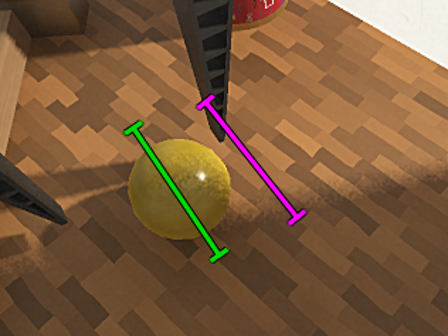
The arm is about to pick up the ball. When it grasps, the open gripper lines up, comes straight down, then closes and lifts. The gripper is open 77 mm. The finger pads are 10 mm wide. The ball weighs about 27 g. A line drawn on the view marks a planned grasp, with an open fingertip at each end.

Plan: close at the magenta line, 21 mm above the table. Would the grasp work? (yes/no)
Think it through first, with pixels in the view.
Open fingertips: [205, 102] and [297, 217]
Way in: clear.
Between the pads: nothing. They close 7 mm to the side of it.
Answer: no
